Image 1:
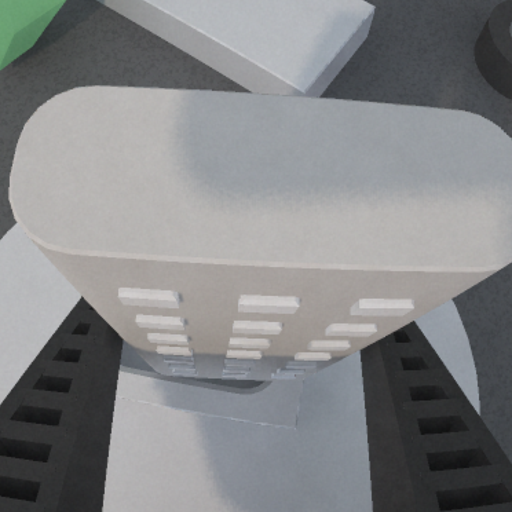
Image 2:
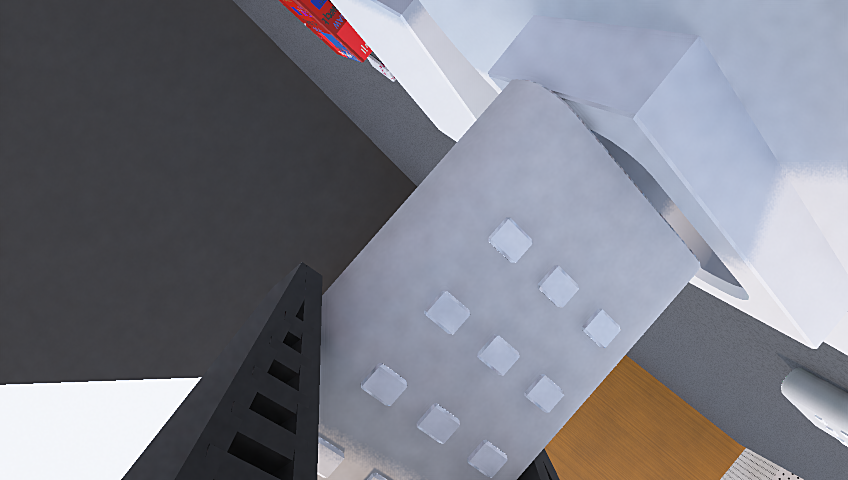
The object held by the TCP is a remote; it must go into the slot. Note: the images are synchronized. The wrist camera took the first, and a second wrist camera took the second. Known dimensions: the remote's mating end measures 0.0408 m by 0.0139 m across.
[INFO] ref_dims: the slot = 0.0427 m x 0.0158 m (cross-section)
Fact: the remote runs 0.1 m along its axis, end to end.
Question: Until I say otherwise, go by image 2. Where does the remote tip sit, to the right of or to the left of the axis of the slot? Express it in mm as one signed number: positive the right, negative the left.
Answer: -8.4
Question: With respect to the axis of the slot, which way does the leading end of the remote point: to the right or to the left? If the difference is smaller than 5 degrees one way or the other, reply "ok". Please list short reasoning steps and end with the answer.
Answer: Leading end at (610, 179)
50 mm back along its center line: (378, 444)
If it were straight, that would be at (390, 451)
The difference has a component of 12.8 px to the left
At about 7.11 px/mm, that's 12.8 / 7.11 = 1.8 mm
Its rear end leans asin(1.8 / 50) = 2° that way, so its leading end points to the right
Answer: ok
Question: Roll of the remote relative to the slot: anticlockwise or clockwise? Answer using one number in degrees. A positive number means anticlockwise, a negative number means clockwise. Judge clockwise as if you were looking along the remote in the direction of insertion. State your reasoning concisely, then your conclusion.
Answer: Across its leading end, its midline runs from (523, 77) to (682, 262)
Matched to the slot, that would run from (533, 80) to (670, 256)
So it's rolled about 7° anticlockwise
Answer: 7
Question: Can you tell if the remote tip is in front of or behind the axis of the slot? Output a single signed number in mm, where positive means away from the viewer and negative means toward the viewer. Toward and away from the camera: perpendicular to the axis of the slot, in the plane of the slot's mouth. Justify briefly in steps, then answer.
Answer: Leading end at (610, 179), slot at (655, 216)
Gap along the axis ≈ 1.1 mm
Pushed straight in, it lands at (615, 172)
Its miss has a component of 11.9 px toward the viewer
Scale that way ≈ 1.6 px/mm
Offset = 11.9 / 1.6 = 7.4 mm
Answer: -7.4
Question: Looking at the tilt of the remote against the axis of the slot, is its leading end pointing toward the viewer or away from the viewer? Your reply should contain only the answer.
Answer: Away
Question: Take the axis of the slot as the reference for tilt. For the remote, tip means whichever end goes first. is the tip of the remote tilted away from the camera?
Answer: yes
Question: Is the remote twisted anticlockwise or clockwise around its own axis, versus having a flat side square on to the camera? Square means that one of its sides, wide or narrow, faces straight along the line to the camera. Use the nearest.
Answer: Clockwise
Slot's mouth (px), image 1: (186, 346)
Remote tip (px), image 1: (232, 350)
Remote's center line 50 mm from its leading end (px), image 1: (244, 310)
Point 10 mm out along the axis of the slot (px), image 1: (182, 339)
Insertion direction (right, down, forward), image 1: [-0.02, 0.42, 0.91]
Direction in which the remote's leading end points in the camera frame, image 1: [-0.07, 0.41, 0.91]
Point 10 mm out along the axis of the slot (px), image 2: (613, 268)
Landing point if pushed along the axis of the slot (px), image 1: (232, 351)
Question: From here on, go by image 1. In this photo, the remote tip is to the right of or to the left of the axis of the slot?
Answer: Right
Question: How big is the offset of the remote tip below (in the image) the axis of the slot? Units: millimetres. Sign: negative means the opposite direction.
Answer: 1.1
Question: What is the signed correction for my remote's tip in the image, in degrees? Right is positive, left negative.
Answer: 3°
